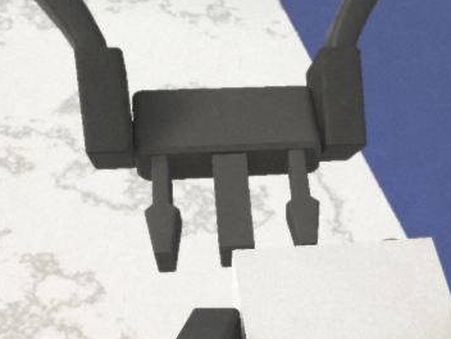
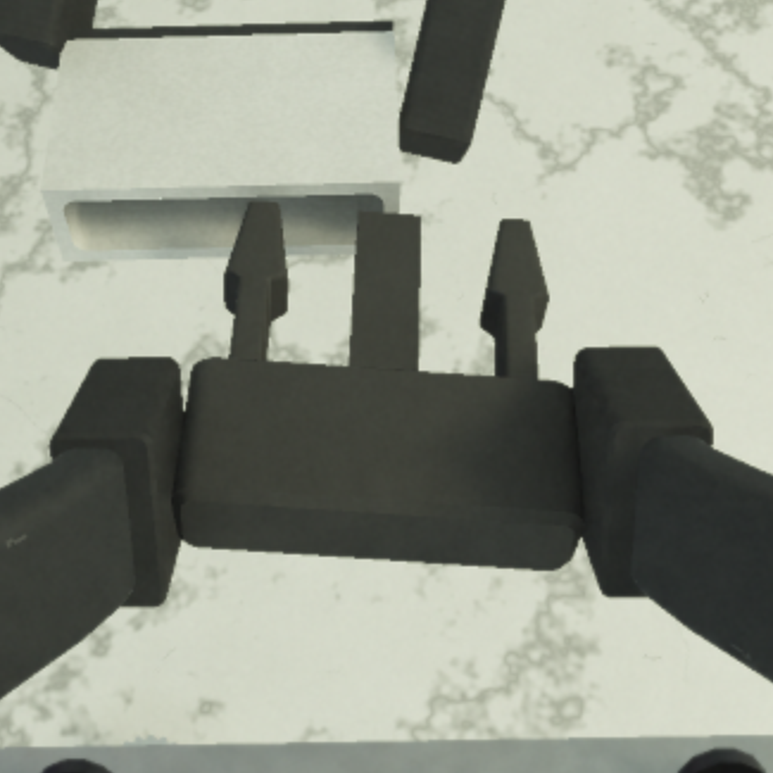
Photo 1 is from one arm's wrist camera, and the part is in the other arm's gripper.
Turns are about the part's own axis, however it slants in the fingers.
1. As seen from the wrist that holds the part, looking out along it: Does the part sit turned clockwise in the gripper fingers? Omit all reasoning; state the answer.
Yes
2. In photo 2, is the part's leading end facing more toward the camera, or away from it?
Away
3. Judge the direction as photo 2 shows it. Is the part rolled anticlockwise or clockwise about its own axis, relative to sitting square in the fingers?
Clockwise
